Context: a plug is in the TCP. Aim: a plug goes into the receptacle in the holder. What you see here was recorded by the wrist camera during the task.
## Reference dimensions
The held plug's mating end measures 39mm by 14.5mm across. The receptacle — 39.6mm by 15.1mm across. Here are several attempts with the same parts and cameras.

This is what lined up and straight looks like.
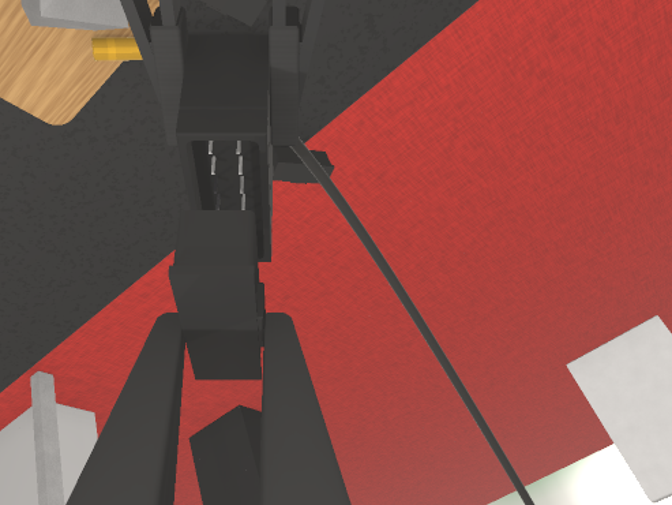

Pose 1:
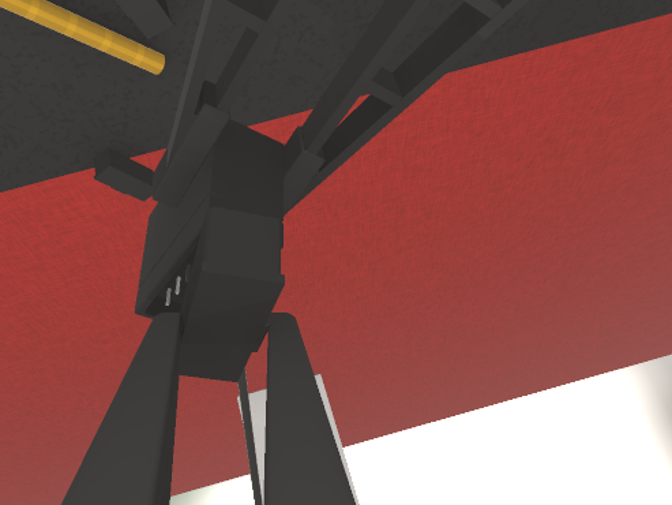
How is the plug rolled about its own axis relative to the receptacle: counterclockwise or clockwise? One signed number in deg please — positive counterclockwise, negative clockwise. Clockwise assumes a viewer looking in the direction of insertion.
+16

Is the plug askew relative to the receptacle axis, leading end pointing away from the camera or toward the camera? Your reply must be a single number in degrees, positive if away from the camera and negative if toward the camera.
0

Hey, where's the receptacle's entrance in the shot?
[203, 284]

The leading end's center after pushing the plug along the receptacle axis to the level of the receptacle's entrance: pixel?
[227, 245]

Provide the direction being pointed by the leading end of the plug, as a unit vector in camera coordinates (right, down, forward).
[0.00, -0.84, 0.55]

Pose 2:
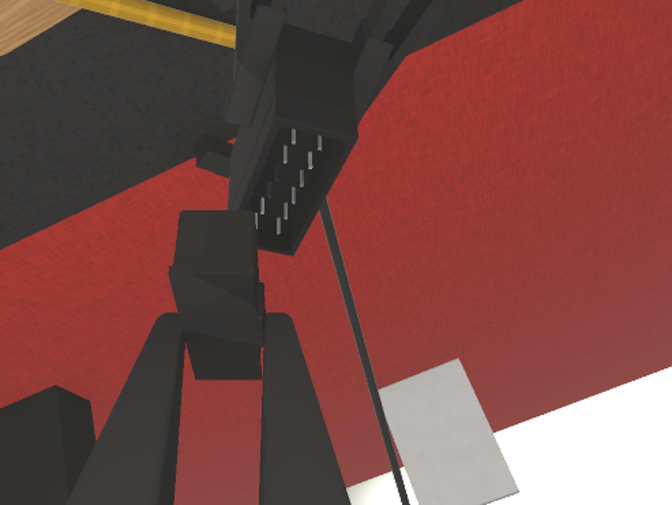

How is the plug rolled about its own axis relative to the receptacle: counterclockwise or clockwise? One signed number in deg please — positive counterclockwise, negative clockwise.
+18

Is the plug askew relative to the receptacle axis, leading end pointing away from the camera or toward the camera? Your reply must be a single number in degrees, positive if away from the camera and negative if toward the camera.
0

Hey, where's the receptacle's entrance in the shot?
[285, 196]

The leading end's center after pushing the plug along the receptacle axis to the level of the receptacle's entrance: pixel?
[229, 194]

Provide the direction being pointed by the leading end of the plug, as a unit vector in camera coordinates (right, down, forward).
[0.00, -0.84, 0.55]

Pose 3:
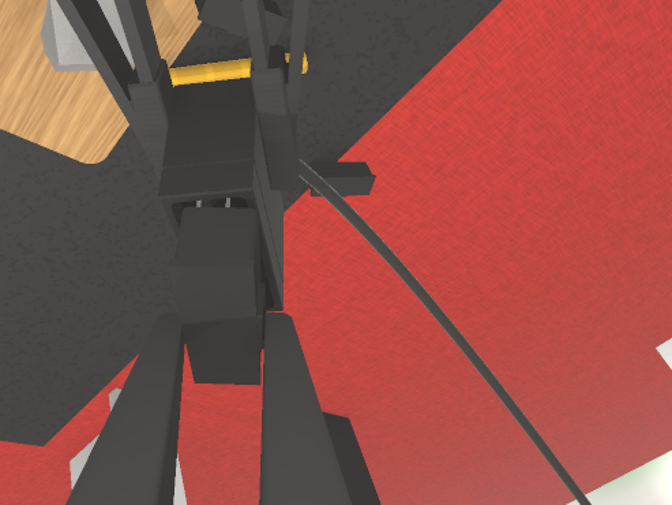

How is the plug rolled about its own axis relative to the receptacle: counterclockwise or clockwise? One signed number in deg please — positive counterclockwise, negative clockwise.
-7

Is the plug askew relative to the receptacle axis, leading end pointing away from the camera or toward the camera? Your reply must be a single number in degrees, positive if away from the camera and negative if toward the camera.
+4

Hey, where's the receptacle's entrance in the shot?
[227, 261]

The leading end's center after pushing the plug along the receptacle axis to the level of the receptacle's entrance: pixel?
[228, 261]

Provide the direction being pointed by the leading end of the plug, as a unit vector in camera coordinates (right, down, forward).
[0.03, -0.80, 0.60]

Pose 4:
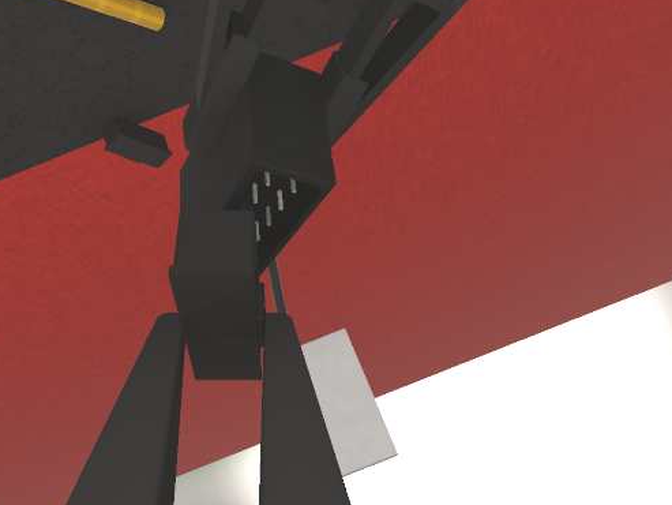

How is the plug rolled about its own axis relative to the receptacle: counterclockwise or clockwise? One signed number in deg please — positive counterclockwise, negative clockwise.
+27

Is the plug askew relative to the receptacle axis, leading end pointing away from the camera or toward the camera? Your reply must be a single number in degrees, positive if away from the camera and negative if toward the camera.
+3

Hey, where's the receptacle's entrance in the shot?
[251, 235]

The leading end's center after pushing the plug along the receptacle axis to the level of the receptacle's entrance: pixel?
[223, 236]

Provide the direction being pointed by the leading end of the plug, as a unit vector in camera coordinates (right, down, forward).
[0.00, -0.84, 0.55]

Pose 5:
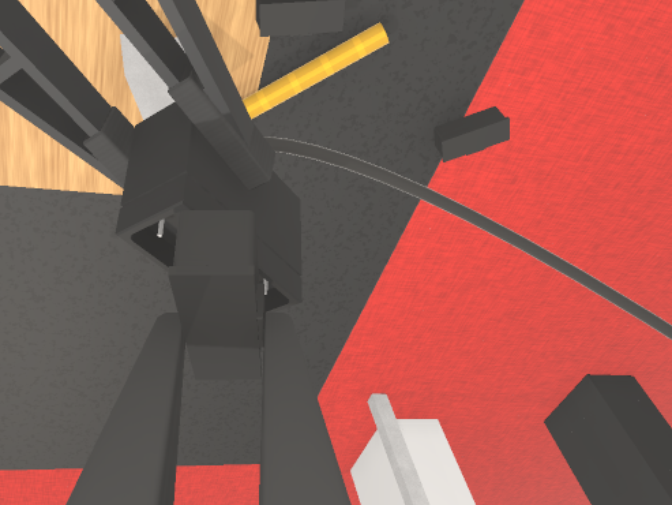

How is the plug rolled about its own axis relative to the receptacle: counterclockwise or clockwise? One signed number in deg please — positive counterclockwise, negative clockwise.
-34

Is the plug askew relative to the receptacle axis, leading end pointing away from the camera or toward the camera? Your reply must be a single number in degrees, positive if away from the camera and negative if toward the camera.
0

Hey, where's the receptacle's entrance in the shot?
[215, 271]

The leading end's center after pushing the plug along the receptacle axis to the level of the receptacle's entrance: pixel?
[225, 258]

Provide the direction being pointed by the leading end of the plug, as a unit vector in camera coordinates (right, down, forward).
[0.00, -0.84, 0.55]

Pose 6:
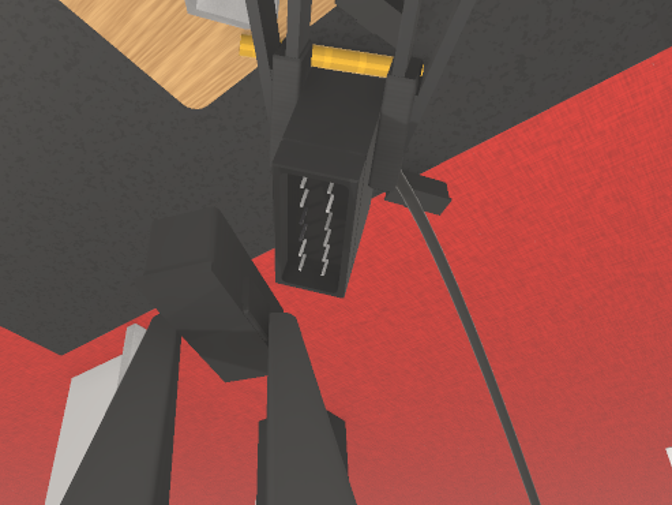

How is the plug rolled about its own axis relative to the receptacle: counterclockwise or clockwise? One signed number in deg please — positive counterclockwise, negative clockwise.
+19

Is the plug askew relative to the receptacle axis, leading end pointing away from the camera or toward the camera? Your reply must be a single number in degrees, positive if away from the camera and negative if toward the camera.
+4

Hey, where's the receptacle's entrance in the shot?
[311, 239]

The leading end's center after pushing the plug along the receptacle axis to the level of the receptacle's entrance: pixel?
[248, 208]

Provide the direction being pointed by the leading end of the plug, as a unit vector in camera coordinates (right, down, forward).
[0.00, -0.84, 0.55]

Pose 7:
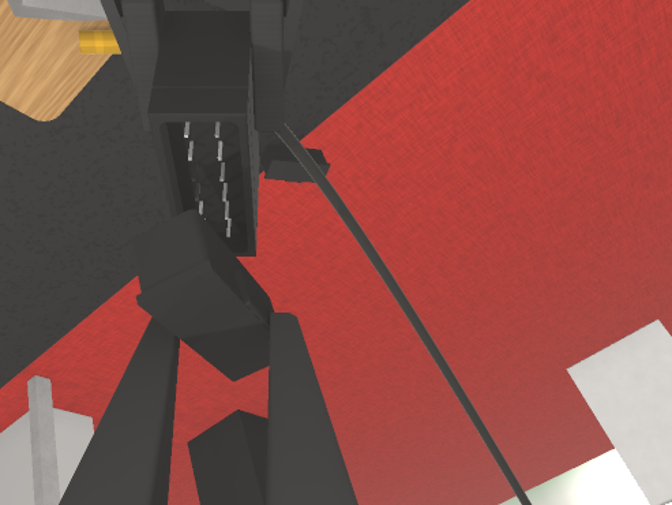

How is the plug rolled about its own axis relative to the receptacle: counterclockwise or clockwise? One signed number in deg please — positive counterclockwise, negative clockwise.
+21

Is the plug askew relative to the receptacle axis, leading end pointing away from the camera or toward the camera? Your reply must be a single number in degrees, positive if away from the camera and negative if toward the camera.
+3

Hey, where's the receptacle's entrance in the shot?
[208, 195]

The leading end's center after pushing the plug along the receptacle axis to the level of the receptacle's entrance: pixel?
[211, 225]

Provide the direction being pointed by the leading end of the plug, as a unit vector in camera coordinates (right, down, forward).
[-0.28, -0.80, 0.54]
